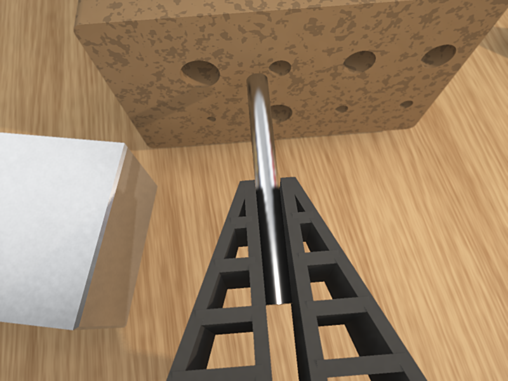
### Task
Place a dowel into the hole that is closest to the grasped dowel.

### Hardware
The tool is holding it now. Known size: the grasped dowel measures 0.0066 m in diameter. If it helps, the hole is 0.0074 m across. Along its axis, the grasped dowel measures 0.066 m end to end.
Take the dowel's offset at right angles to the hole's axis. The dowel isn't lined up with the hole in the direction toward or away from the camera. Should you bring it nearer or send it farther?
Farther
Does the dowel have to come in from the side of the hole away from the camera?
No
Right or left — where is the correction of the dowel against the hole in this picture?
Right
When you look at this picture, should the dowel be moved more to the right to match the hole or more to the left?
right
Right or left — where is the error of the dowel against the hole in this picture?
Left
